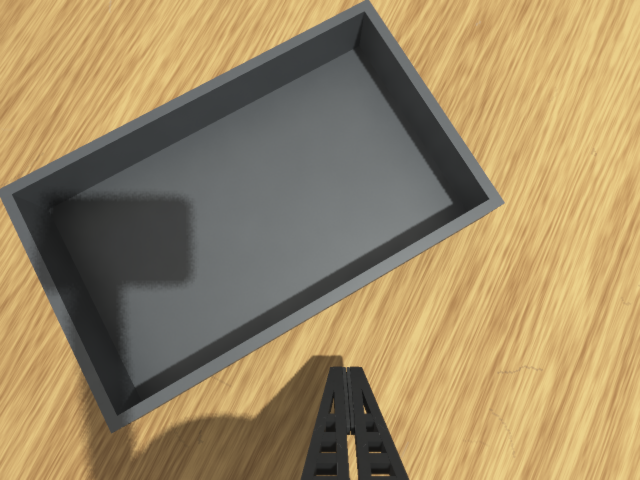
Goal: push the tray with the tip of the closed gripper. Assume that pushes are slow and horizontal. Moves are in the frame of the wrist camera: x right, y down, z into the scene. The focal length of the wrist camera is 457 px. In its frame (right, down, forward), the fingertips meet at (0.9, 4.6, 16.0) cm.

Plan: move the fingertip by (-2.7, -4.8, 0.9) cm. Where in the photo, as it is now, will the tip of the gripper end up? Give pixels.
(270, 232)

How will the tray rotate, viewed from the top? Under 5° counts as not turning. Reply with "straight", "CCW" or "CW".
straight
